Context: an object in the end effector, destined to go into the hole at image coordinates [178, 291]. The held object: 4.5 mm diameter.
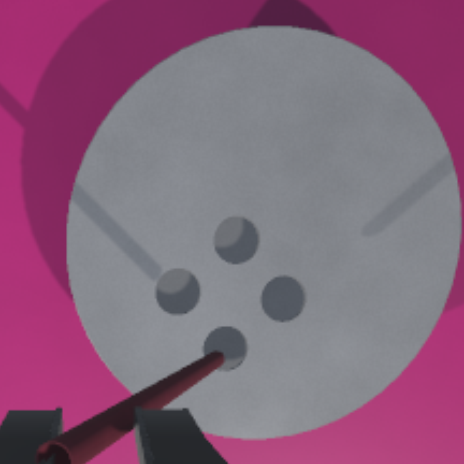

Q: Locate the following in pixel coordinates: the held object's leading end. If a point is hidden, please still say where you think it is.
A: [216, 358]
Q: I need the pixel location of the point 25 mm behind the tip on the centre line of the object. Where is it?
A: [198, 370]
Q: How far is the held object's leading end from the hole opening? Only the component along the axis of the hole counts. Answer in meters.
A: Can't tell exactly from nearly end-on: probably 0.0180 to 0.0380 m. A side view would settle it.
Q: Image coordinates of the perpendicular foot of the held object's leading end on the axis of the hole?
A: [193, 291]
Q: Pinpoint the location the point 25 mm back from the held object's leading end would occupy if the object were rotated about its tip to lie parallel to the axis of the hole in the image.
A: [238, 370]
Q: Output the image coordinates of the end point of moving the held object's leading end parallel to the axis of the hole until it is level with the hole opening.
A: [198, 349]
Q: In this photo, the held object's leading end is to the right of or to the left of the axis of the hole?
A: right
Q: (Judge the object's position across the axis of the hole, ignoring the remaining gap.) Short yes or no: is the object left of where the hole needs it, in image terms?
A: No
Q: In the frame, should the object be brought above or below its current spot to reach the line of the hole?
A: Above
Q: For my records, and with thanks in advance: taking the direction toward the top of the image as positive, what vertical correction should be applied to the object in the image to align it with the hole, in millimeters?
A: +17.9 mm
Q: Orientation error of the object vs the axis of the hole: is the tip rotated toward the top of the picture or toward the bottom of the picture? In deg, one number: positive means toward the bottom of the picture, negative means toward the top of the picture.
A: 0
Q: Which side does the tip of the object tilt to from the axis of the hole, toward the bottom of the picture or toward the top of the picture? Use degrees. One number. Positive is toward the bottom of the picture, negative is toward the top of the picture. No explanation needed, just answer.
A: 0
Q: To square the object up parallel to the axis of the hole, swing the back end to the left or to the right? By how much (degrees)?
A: 21 degrees right
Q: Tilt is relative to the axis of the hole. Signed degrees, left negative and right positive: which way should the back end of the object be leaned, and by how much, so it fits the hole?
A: +21°
